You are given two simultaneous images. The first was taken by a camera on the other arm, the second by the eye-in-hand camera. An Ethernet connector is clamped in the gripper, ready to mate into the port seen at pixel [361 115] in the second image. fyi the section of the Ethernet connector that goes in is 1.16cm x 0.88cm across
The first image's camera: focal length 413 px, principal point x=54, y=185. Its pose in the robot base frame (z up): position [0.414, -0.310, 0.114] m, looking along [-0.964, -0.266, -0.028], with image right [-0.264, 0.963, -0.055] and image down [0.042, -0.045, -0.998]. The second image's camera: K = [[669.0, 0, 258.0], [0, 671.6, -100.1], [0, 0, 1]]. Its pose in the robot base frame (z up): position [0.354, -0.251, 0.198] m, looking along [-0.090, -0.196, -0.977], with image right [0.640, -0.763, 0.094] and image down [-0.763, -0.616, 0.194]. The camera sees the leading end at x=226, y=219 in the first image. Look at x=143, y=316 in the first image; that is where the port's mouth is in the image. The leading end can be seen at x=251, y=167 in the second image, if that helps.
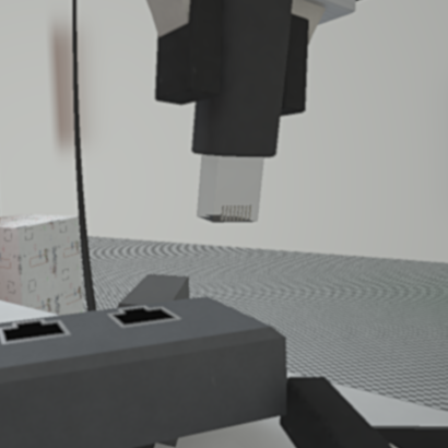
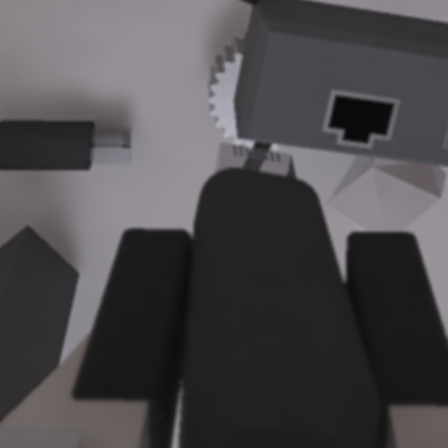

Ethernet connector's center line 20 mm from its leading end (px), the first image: x=234, y=133
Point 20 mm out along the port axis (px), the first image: x=139, y=225
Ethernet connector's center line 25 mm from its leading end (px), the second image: x=261, y=260
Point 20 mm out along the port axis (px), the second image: x=390, y=177
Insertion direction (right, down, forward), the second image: [-0.09, -0.19, 0.98]
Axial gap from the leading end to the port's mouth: 19.6 mm
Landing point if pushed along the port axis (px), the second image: x=243, y=107
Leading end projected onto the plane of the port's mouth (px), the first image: x=229, y=302
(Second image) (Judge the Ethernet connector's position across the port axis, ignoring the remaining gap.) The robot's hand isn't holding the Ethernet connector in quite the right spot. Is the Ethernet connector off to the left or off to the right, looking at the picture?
It's off to the left.
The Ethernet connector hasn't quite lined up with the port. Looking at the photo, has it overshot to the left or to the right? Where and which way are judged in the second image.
It has overshot to the left.
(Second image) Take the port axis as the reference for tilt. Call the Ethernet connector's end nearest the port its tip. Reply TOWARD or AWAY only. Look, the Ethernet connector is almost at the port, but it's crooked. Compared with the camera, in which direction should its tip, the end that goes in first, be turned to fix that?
TOWARD
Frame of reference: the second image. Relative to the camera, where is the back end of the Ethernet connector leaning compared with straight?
Toward the camera
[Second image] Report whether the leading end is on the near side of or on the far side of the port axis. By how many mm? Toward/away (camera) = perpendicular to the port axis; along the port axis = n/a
9.0 mm to the near side
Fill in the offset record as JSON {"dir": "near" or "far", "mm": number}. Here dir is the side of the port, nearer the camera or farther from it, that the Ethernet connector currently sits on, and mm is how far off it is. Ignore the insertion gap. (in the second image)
{"dir": "near", "mm": 9.0}
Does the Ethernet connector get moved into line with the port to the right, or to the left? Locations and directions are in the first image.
left
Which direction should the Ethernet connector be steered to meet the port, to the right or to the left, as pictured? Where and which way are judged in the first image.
It should be steered to the left.
